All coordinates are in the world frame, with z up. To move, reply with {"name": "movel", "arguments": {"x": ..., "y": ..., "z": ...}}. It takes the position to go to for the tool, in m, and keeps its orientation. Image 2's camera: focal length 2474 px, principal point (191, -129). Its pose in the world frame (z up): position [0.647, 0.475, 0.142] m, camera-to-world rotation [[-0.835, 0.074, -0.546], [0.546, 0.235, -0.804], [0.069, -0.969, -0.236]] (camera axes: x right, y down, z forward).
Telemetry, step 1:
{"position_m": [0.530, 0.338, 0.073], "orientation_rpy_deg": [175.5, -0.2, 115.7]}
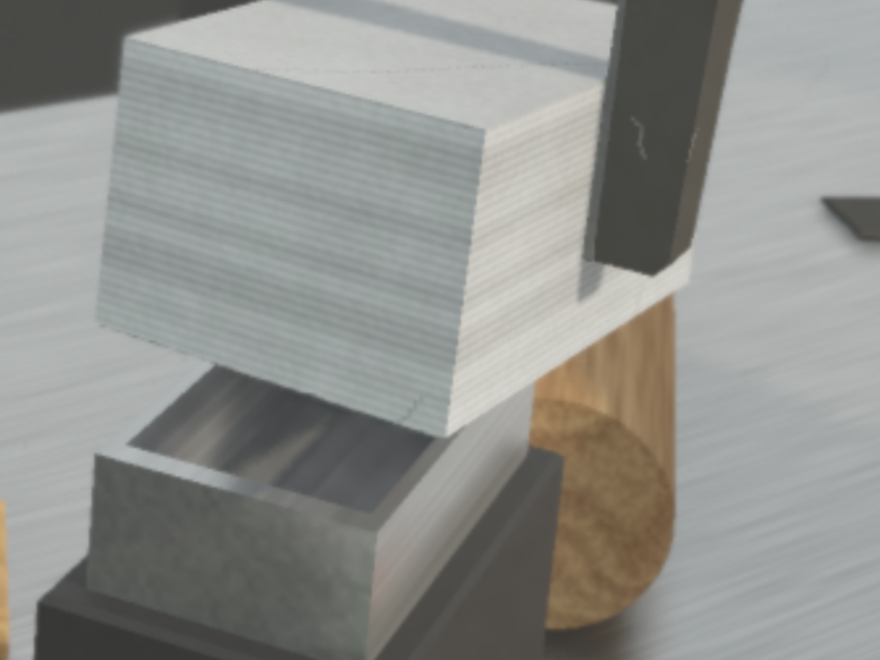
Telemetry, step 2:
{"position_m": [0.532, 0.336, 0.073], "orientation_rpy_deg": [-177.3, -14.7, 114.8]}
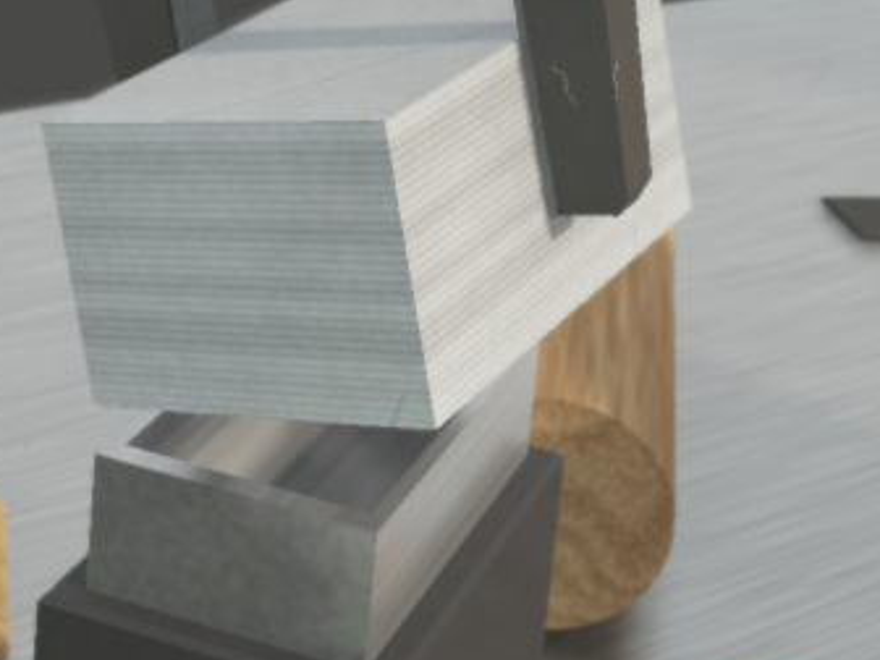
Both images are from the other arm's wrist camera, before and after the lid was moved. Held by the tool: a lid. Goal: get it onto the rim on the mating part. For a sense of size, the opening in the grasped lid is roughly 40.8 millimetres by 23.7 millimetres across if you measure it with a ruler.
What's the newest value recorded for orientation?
[-177.3, -14.7, 114.8]

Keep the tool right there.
{"name": "movel", "arguments": {"x": 0.532, "y": 0.336, "z": 0.073}}

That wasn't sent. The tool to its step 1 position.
{"name": "movel", "arguments": {"x": 0.530, "y": 0.338, "z": 0.073}}
